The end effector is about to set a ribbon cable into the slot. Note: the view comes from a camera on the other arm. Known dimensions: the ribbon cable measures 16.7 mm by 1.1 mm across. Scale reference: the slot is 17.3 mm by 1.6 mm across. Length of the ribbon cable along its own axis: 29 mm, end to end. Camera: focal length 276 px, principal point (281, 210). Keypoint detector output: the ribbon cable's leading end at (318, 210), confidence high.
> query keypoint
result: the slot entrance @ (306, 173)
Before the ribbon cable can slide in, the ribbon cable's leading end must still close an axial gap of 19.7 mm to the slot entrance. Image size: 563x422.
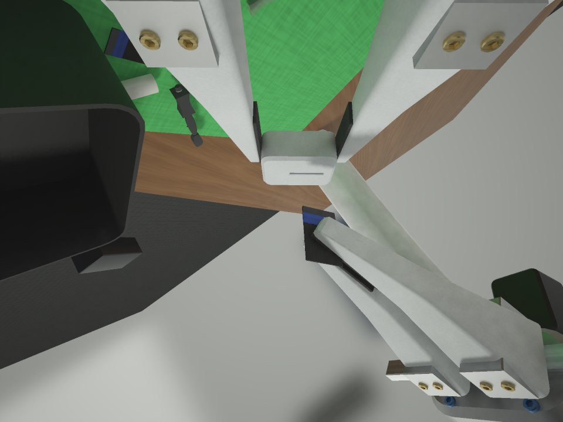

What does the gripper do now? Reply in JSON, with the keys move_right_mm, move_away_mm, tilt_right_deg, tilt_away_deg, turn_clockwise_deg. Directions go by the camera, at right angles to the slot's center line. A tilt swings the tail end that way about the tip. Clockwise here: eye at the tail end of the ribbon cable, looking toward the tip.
{"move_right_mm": -5.2, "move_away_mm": -0.9, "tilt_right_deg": -3, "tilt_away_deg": 19, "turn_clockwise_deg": -19}
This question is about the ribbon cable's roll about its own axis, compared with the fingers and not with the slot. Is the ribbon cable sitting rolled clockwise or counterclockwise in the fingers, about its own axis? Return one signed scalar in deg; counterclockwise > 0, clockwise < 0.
6
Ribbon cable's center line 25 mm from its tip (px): (323, 254)
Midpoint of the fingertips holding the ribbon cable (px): (313, 229)
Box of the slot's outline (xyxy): [289, 173, 323, 174]
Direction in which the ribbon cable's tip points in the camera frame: [0.00, -0.75, 0.66]
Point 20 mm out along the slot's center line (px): (307, 210)
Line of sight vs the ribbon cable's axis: 49 degrees
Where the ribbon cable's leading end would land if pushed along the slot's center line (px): (316, 174)
